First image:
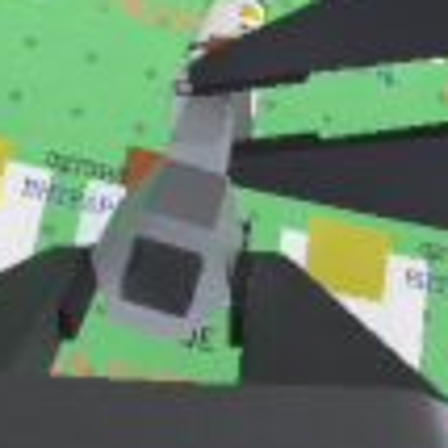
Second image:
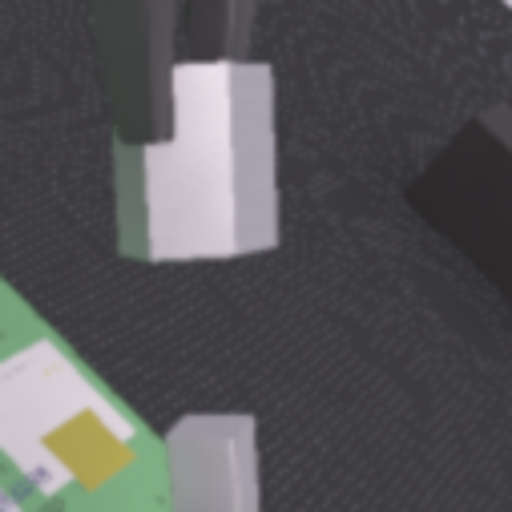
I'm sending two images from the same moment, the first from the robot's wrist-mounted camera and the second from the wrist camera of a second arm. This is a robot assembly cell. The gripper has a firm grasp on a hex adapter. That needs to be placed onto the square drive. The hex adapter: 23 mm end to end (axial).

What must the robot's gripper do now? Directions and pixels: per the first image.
Turn the hex adapter 16° counterclockwise, as seen from its tail end. Then push it straight on.
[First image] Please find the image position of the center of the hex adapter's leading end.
(182, 217)
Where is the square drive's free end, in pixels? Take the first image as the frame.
(195, 170)
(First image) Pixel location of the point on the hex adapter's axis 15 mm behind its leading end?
(168, 254)
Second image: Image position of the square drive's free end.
(209, 426)
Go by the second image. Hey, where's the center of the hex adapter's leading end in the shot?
(198, 251)
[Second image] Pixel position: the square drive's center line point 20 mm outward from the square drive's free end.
(199, 275)
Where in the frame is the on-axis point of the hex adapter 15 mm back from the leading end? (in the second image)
(192, 132)
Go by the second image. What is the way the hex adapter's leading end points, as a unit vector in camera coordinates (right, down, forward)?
[0.03, 0.93, 0.36]
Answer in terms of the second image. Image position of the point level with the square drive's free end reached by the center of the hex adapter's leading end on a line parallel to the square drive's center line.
(210, 426)
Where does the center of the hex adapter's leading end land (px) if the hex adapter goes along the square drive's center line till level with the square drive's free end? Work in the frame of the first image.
(194, 170)
